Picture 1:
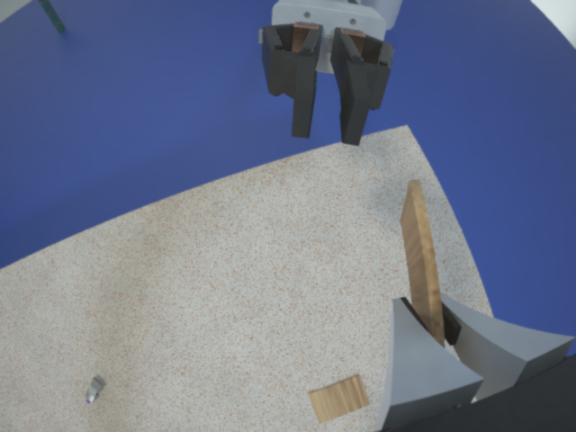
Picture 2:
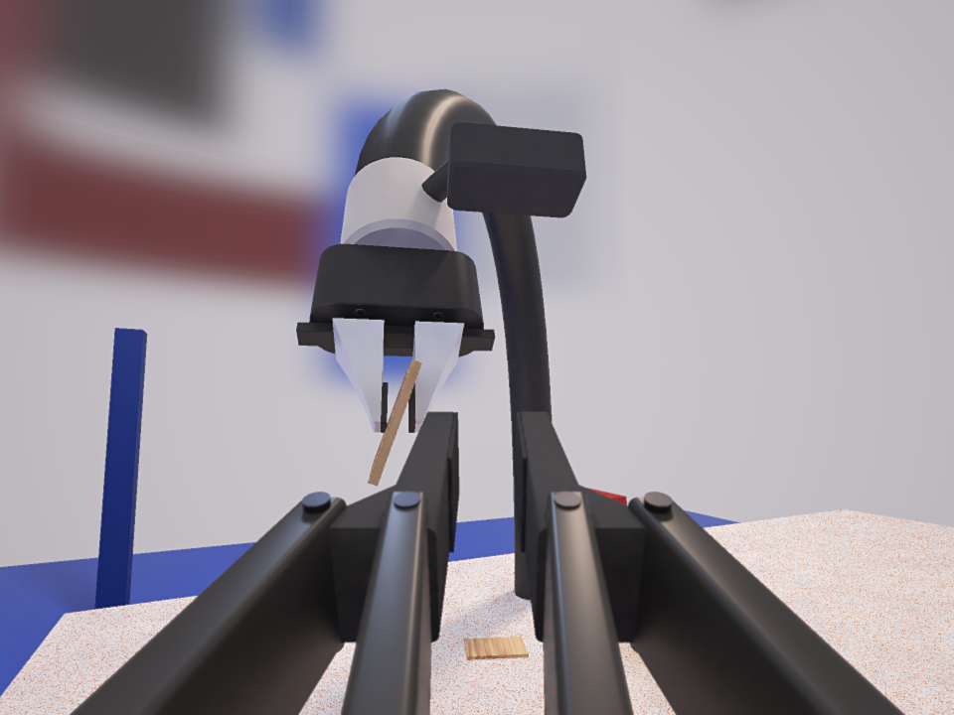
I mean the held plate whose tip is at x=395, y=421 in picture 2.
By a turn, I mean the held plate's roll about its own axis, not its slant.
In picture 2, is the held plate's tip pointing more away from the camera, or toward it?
Toward
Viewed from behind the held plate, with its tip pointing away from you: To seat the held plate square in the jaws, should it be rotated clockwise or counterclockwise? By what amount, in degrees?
Clockwise, 19°
